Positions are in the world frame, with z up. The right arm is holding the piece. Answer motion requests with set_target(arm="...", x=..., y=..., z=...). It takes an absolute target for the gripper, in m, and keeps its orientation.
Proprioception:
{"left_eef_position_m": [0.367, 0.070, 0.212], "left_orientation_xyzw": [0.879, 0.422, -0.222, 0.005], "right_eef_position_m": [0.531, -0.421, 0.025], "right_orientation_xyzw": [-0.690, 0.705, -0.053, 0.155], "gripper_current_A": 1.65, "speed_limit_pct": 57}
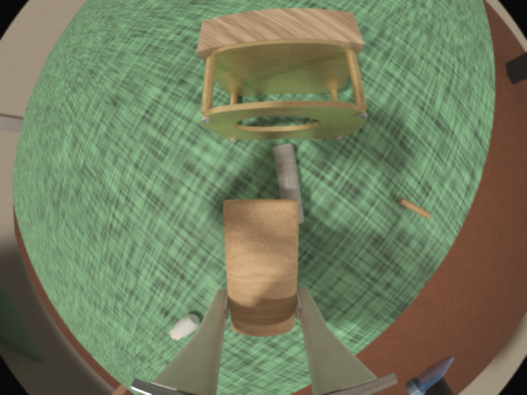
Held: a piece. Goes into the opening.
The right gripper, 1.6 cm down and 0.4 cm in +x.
set_target(arm="right", x=0.535, y=-0.421, z=0.009)
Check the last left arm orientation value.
[0.879, 0.422, -0.222, 0.005]
